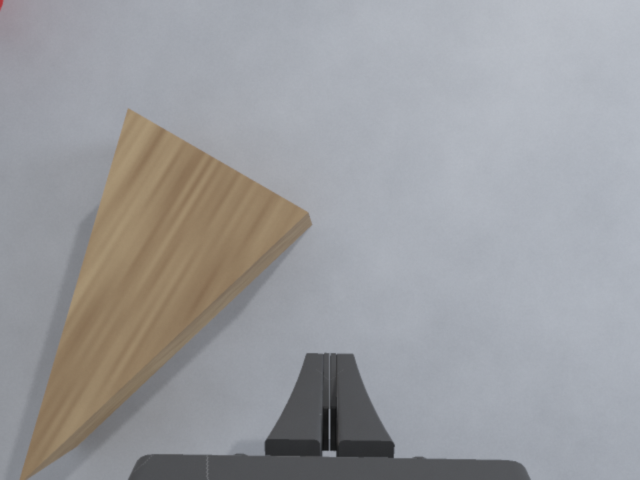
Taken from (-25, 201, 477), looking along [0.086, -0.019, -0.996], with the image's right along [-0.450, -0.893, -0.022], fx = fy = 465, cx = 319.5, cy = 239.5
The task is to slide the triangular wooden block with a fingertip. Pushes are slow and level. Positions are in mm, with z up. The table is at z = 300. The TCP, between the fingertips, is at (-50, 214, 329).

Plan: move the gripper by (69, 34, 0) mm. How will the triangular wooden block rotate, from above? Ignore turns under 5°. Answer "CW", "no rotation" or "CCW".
CCW

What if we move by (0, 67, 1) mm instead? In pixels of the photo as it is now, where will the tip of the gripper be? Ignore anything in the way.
(134, 472)

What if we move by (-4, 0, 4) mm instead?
(336, 387)

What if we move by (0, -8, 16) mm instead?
(355, 370)

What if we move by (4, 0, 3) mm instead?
(323, 362)
